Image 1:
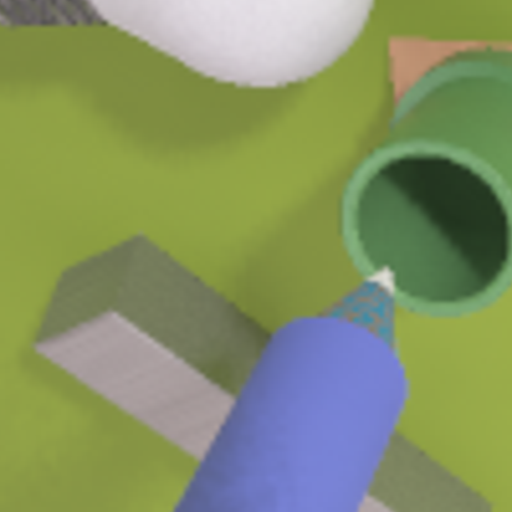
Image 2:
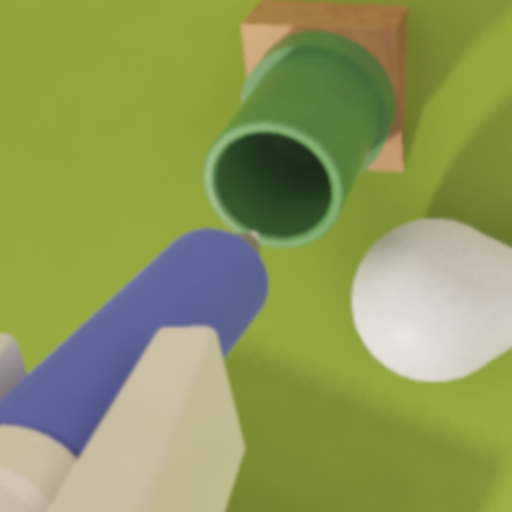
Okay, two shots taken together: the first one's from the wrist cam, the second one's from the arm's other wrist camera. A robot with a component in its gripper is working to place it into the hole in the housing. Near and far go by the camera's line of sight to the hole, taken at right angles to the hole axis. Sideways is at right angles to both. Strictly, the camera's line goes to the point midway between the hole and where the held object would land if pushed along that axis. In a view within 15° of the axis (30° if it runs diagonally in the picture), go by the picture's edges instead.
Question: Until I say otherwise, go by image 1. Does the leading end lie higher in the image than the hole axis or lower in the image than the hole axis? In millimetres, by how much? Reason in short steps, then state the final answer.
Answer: Leading end at (386, 274), hole at (432, 231)
Gap along the axis ≈ 16.2 mm
Pushed straight in, it lands at (421, 227)
Its miss has a component of 4.2 px up in the image
Scale that way ≈ 8.07 px/mm
Offset = 4.2 / 8.07 = 0.5 mm
=> 0.5 mm higher
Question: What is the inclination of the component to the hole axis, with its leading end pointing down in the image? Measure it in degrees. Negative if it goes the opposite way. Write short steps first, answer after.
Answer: Leading end at (386, 274)
30 mm back along its center line: (308, 432)
If it were straight, that would be at (303, 384)
The difference has a component of 50.9 px down in the image
At about 9.51 px/mm, that's 50.9 / 9.51 = 5.4 mm
Its tail end leans asin(5.4 / 30) = 10° that way, so its leading end points up in the image
=> -10
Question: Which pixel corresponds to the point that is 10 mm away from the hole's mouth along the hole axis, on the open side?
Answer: (411, 260)
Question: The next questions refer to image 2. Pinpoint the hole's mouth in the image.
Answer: (273, 187)
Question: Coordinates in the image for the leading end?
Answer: (254, 236)
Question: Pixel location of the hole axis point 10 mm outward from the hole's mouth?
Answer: (256, 215)
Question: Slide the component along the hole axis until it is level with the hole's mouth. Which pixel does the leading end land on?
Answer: (281, 190)
